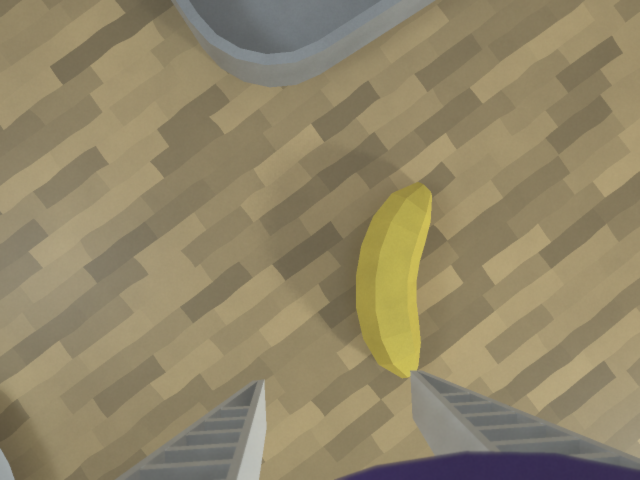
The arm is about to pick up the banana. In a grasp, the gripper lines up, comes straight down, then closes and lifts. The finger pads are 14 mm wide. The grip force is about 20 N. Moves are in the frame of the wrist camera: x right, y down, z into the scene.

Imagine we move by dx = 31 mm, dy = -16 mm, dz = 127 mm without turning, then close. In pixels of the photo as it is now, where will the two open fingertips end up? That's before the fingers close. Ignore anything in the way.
(348, 297) and (425, 293)

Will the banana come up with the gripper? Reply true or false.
true
